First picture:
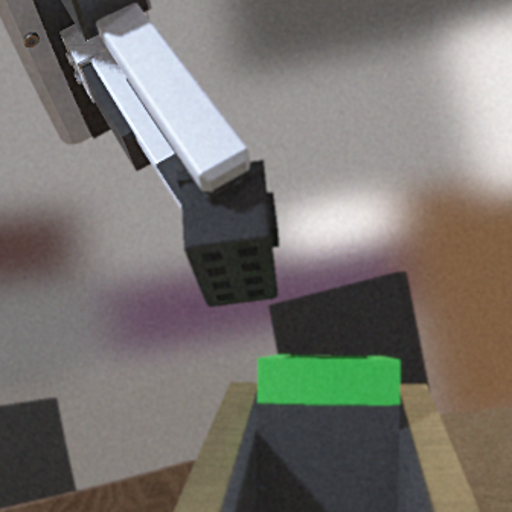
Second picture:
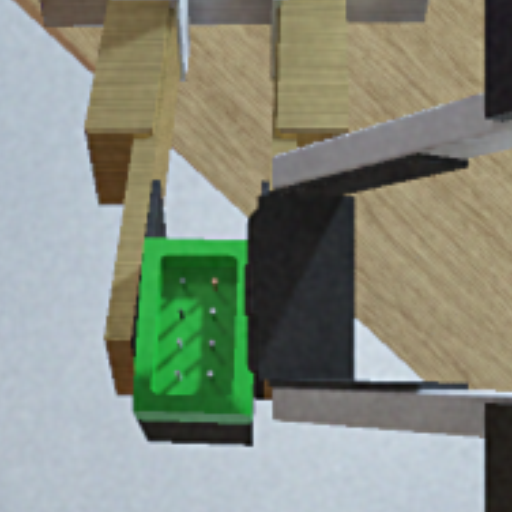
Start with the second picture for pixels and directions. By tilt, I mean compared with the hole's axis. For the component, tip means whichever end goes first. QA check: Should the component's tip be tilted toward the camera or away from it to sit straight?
The tip should be tilted 18° toward the camera.
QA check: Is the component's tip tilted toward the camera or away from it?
The tip is tilted 18° away from the camera.
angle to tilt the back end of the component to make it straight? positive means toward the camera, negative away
-18°
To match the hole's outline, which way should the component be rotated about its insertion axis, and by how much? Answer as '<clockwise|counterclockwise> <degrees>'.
clockwise 3
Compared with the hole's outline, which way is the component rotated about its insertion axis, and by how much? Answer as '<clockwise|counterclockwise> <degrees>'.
counterclockwise 3
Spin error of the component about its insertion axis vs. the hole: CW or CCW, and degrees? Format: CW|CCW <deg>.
CCW 3
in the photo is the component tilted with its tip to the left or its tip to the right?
left
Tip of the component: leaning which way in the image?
Left
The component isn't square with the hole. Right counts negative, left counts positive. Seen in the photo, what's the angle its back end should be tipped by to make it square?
8°
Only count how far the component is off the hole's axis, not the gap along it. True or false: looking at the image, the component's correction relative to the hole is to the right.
False
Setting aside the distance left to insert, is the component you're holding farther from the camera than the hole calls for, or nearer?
Nearer
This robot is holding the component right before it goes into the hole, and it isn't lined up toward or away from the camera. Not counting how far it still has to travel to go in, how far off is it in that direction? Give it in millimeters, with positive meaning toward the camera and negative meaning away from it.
+1 mm
